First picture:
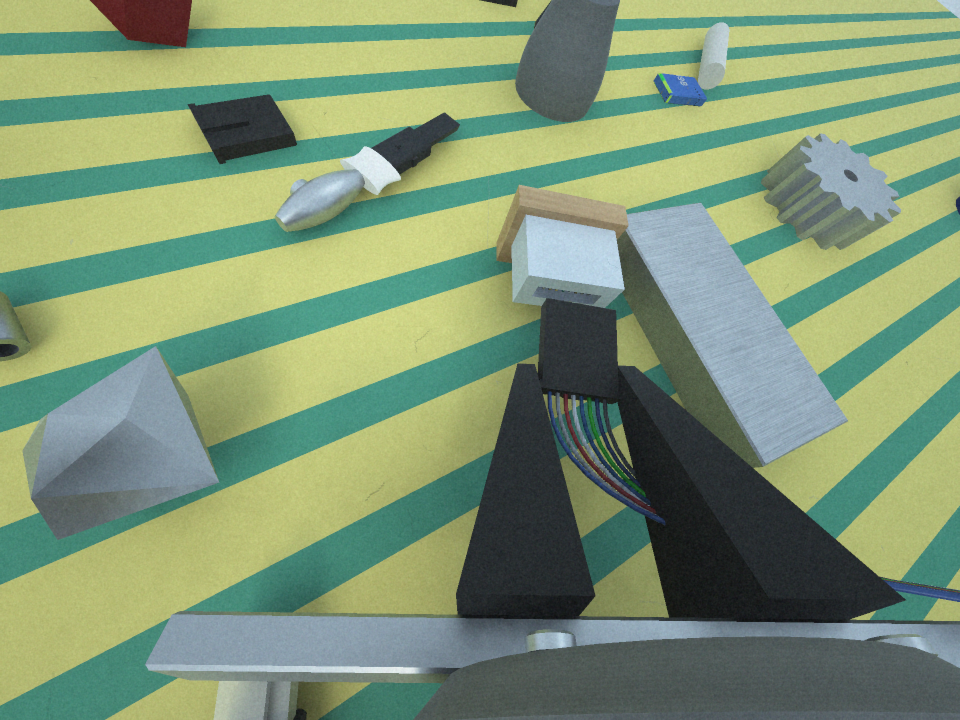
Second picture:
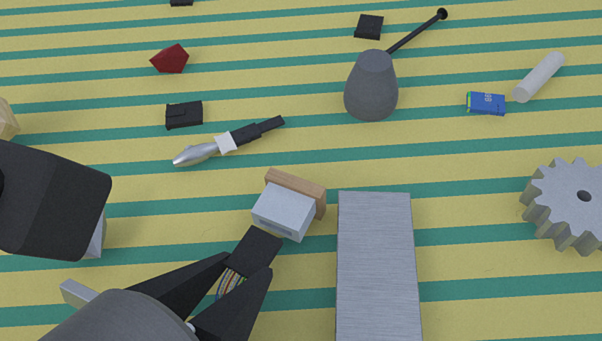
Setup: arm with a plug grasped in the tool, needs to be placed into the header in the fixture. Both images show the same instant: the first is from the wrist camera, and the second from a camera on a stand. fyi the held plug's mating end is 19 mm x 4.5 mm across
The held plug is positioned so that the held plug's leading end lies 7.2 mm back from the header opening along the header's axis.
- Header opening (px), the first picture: (566, 296)
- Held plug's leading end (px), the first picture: (578, 307)
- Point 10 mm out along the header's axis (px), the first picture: (569, 326)
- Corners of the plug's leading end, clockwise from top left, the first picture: (546, 297), (616, 309), (607, 317), (541, 305)
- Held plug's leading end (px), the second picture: (267, 233)
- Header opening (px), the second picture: (275, 227)
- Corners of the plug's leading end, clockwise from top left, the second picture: (251, 224), (282, 239), (283, 243), (253, 228)
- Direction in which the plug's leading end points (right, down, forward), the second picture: [0.51, -0.74, 0.44]
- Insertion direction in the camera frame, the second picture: [0.43, -0.75, 0.50]
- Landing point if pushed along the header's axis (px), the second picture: (274, 222)
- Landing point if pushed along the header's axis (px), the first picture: (575, 284)
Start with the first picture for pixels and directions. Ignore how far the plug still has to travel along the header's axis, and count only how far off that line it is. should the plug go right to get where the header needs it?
no
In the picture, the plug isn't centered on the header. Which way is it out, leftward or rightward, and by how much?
Rightward, 2.8 mm
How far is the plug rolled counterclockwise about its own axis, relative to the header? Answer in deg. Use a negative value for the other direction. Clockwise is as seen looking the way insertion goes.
4
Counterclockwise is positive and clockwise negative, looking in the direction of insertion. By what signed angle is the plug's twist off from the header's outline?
+4°
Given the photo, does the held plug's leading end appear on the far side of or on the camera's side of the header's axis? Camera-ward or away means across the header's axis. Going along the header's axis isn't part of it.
Camera's side
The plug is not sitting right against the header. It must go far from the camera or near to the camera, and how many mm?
Far from the camera, by 5.2 mm.
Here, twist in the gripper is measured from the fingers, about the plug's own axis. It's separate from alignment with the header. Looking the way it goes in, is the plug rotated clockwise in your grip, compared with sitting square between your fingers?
Yes
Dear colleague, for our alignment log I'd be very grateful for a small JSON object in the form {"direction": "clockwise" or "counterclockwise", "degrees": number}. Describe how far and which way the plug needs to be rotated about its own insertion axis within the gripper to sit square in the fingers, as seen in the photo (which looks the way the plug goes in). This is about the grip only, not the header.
{"direction": "counterclockwise", "degrees": 7}
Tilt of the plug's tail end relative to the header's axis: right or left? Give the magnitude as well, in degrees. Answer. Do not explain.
Left, 6°
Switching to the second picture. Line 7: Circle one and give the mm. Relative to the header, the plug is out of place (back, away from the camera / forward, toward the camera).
Forward, toward the camera, 5.5 mm
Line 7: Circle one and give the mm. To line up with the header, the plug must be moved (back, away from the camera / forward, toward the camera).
Back, away from the camera, 5.5 mm
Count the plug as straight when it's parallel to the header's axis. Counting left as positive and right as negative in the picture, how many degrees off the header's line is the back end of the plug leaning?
4°
